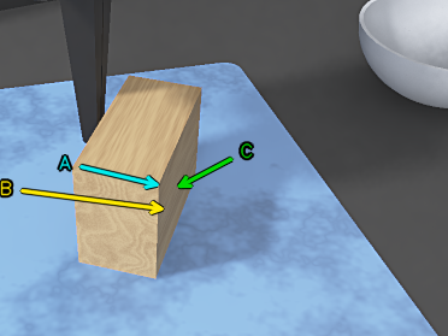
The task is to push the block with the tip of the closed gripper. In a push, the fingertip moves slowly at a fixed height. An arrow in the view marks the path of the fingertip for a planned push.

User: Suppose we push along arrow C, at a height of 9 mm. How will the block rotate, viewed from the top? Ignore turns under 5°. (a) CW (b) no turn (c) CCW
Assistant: c
